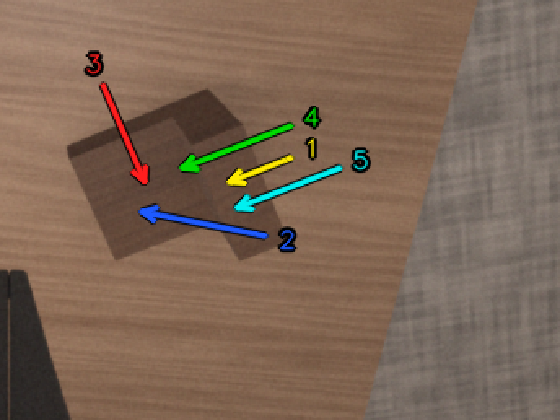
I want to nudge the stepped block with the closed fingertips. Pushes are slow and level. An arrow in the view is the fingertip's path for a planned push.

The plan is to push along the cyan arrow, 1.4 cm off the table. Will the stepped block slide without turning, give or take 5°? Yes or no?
No
